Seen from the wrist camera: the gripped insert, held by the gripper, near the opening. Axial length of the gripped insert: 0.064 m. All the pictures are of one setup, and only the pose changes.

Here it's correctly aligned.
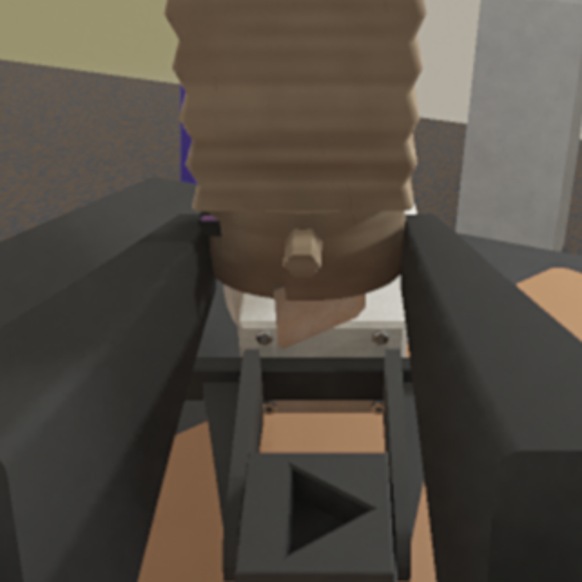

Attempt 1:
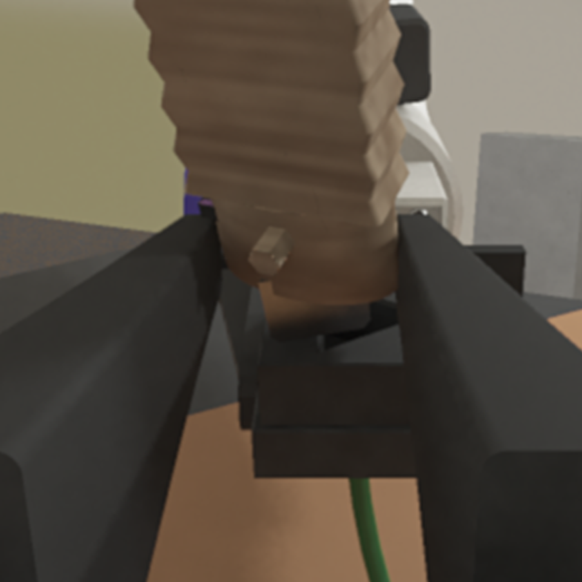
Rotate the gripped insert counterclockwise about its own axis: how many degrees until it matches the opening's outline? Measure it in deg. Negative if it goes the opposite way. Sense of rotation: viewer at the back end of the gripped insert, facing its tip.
23

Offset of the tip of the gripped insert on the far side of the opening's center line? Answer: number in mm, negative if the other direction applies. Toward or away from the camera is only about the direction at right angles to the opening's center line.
-3.9

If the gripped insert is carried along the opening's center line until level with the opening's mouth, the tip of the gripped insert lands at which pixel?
(319, 326)

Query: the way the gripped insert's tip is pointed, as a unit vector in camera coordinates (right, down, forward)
[0.10, 0.80, 0.59]

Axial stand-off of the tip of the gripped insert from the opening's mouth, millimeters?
1.8 mm

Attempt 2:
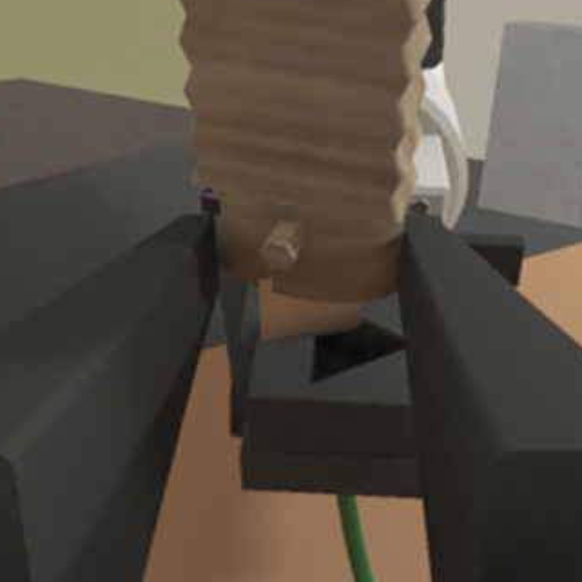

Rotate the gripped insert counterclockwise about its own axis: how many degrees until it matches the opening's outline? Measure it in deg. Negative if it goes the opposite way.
14

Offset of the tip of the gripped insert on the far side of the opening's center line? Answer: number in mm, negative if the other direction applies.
-3.4

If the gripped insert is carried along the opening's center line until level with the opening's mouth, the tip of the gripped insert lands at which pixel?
(306, 353)

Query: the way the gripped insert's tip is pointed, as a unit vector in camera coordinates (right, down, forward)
[-0.03, 0.82, 0.57]

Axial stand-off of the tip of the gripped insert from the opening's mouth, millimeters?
8.3 mm

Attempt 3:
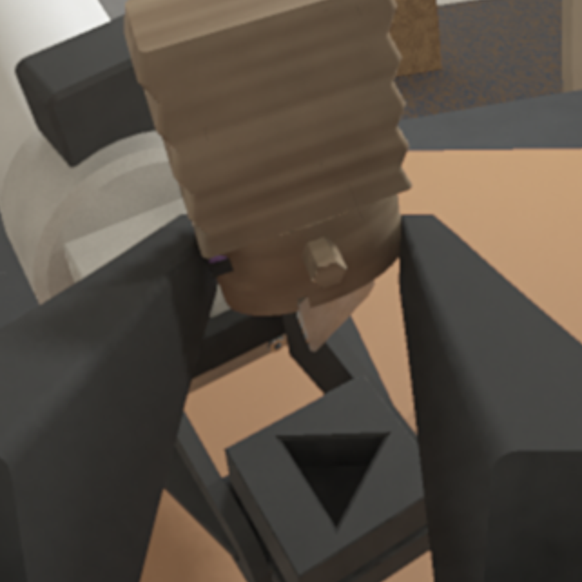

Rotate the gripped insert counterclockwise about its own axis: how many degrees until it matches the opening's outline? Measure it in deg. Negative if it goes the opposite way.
13

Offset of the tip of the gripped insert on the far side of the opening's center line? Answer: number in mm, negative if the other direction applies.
11.6

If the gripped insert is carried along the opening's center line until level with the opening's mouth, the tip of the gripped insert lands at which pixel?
(325, 412)

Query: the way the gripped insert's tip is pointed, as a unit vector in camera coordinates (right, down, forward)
[0.12, 0.72, 0.69]

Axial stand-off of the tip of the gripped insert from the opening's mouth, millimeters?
32.6 mm

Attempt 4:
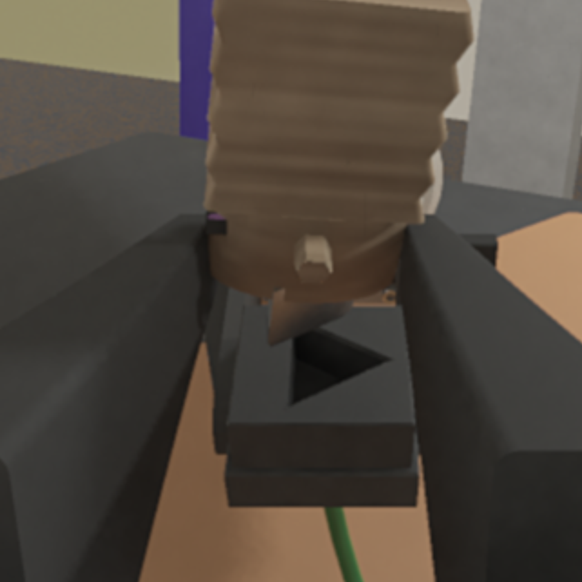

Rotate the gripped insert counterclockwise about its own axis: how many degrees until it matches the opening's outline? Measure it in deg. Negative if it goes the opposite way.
-4

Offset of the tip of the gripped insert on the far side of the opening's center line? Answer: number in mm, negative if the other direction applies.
-2.0

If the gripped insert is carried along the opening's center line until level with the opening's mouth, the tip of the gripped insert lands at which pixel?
(297, 368)

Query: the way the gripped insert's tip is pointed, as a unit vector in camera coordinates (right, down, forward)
[-0.14, 0.76, 0.63]

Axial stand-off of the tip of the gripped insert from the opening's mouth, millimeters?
14.1 mm

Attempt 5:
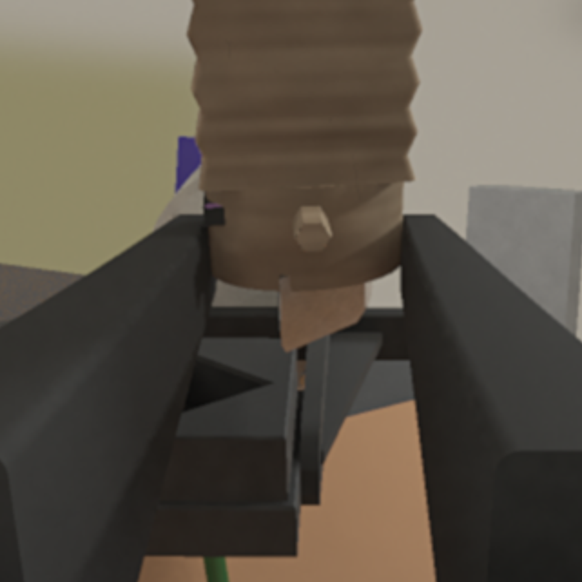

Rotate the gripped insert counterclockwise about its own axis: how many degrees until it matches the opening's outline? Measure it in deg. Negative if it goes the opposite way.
-7

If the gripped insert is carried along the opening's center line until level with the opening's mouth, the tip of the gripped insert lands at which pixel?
(309, 378)

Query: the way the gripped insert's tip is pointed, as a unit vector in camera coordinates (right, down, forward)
[0.00, 0.90, 0.43]

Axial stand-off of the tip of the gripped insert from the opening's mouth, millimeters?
11.0 mm

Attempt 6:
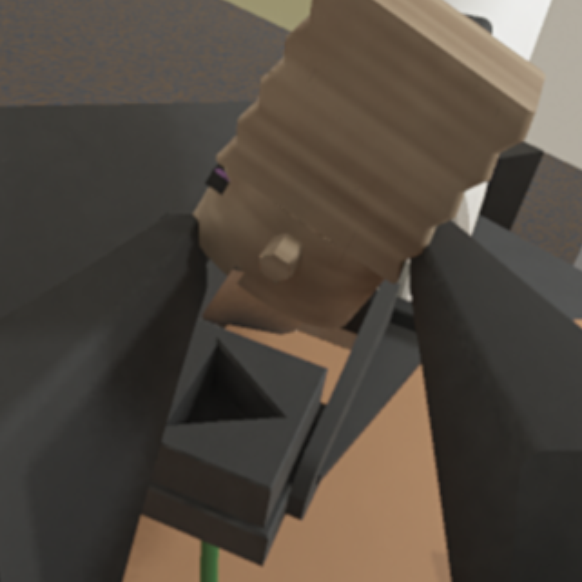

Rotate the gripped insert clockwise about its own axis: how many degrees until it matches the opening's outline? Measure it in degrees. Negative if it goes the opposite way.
-1

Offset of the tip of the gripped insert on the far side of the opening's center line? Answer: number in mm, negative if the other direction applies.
2.1

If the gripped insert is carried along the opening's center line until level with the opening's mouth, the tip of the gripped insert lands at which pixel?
(232, 383)

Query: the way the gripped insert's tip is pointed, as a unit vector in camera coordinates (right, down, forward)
[-0.48, 0.65, 0.58]

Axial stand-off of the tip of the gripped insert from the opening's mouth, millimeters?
21.2 mm

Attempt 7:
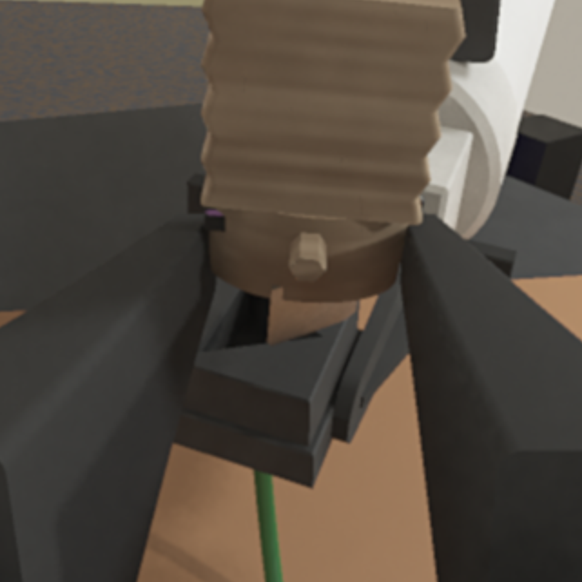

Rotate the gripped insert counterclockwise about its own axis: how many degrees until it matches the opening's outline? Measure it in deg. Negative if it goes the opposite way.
-18

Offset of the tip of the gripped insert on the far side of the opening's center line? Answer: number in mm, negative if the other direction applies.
-8.0

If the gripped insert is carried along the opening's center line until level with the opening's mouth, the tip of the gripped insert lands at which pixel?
(297, 349)

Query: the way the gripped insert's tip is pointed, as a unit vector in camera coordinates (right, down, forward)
[-0.11, 0.77, 0.63]

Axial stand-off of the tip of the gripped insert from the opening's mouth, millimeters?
8.8 mm
